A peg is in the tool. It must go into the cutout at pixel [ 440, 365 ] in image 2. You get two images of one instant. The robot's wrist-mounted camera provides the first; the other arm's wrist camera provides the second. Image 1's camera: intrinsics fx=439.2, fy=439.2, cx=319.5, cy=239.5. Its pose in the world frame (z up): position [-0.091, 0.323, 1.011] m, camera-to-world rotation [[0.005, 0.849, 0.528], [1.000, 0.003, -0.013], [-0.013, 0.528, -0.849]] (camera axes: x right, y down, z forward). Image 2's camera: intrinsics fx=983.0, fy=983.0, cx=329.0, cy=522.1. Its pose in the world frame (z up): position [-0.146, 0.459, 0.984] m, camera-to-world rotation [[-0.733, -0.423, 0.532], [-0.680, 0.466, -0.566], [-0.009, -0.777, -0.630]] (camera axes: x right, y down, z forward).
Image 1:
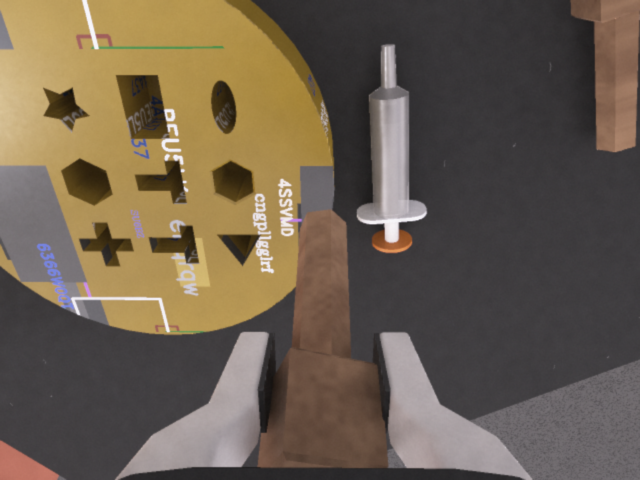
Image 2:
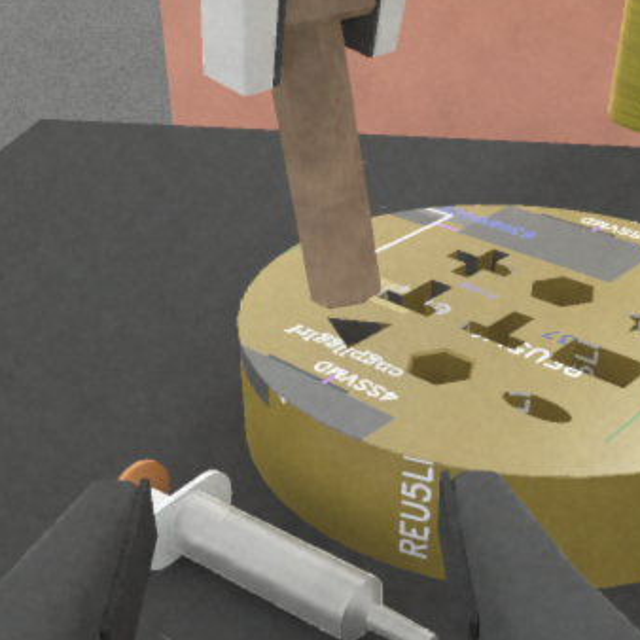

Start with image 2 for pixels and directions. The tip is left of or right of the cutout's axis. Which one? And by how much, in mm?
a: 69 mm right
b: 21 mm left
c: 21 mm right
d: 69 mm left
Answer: b
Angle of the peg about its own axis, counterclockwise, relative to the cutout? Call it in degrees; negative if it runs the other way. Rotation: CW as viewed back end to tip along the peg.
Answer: -20
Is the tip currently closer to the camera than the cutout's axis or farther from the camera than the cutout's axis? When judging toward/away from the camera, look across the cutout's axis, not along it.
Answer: Closer
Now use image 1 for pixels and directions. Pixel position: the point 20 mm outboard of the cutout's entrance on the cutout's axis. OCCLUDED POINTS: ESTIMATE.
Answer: x=221, y=208
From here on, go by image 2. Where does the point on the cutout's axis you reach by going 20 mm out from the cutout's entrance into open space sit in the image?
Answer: x=446, y=289
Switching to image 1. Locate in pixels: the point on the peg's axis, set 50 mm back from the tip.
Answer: x=320, y=374
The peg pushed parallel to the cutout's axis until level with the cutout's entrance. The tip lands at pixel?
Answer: x=323, y=184
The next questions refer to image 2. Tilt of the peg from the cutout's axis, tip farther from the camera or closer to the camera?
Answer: Closer
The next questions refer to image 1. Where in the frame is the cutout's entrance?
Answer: x=232, y=182
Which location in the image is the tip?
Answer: x=322, y=225
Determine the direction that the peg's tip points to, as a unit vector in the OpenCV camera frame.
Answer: [0.02, -0.71, 0.70]
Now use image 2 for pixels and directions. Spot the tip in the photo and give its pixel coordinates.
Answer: x=346, y=297
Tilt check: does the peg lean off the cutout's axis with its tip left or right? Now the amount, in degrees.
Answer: Right, 10 degrees
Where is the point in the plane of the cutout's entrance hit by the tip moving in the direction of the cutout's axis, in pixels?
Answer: x=346, y=421
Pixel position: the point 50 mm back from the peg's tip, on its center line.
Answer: x=300, y=26
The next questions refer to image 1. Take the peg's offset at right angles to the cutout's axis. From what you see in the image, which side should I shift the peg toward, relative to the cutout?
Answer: The left
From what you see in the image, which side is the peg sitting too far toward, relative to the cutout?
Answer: The right
